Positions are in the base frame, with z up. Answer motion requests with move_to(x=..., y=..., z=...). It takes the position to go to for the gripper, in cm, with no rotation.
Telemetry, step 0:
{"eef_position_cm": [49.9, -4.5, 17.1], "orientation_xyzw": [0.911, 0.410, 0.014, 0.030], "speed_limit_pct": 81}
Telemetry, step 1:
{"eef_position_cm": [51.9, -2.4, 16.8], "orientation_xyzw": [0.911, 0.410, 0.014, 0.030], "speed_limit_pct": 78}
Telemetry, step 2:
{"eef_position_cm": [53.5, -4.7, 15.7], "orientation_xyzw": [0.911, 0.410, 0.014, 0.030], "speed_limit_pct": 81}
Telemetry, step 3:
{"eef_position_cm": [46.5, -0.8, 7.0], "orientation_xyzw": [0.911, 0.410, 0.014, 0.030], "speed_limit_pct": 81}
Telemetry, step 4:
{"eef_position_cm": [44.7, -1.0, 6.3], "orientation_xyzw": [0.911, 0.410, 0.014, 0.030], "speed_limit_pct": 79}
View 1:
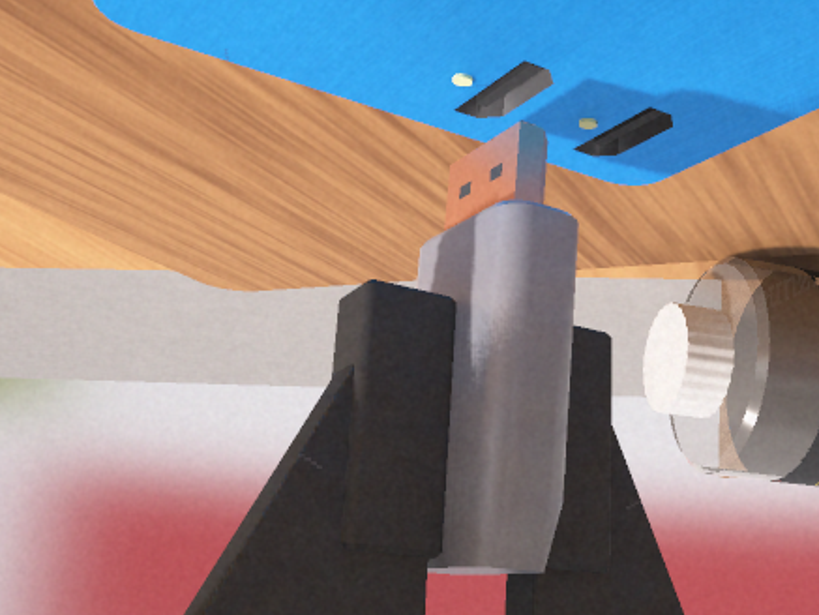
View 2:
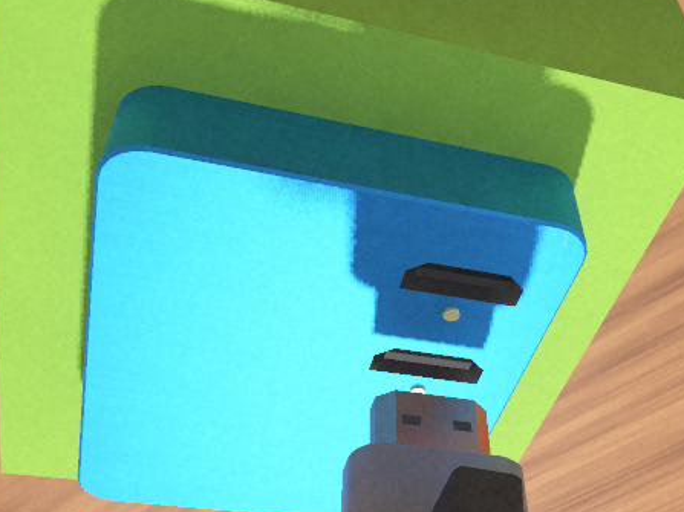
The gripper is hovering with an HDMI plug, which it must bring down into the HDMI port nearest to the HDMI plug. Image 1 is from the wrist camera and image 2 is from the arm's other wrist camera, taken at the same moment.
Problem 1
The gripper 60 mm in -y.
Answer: move_to(x=44.7, y=-7.0, z=6.3)
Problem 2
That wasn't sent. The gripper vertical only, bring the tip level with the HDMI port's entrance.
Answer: move_to(x=44.7, y=-1.0, z=5.7)
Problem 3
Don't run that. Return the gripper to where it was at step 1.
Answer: move_to(x=51.9, y=-2.4, z=16.8)
